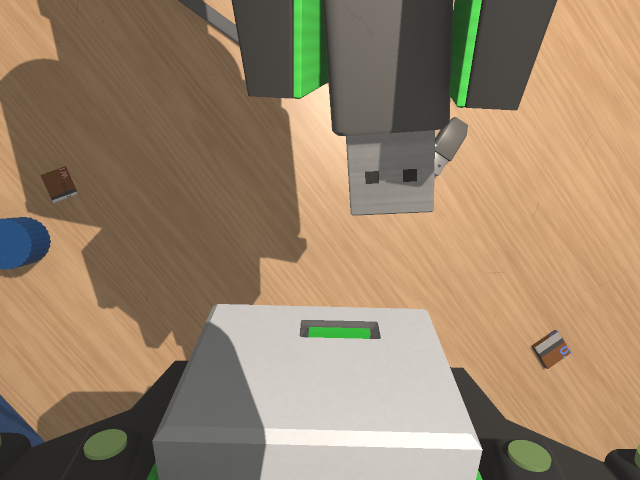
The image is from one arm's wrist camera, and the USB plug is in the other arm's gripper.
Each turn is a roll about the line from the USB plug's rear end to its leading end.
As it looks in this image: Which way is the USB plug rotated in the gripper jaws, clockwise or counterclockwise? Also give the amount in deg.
5 degrees counterclockwise

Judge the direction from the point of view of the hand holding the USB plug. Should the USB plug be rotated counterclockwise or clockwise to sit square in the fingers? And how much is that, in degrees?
5 degrees clockwise

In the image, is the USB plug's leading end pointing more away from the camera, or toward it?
away
